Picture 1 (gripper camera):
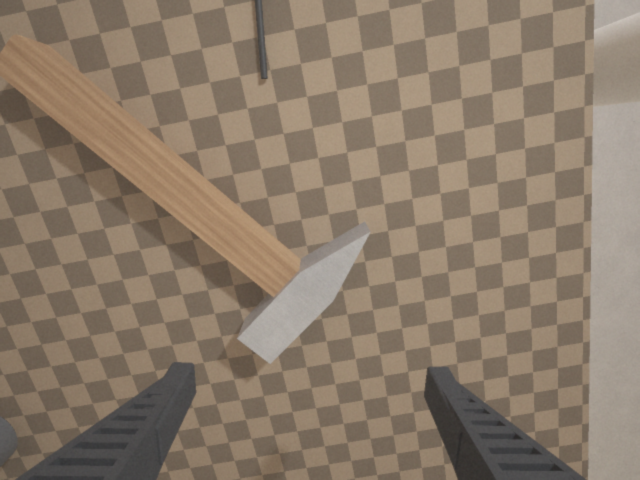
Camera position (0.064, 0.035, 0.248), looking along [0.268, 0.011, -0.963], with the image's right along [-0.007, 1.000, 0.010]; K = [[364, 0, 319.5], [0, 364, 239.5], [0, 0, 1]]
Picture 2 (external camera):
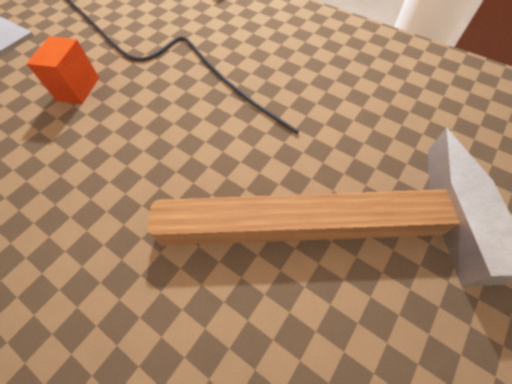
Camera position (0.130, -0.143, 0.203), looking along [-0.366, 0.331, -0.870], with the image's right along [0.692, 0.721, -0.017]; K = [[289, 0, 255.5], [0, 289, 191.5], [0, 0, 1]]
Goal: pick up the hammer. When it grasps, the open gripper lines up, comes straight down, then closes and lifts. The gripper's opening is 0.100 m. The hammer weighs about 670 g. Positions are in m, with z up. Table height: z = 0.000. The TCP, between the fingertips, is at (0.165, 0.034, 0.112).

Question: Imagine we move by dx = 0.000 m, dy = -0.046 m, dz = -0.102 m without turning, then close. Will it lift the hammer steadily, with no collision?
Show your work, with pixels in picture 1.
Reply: Open fingertips: (176, 285) and (318, 288)
Their height above the table: 0.010 m
Way in: a finger hits the hammer at (320, 310).
Answer: No

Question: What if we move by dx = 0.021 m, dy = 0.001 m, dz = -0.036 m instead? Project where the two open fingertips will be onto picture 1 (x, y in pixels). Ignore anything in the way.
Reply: (222, 369) and (404, 372)

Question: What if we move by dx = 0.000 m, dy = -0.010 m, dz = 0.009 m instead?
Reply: (163, 392) and (406, 396)
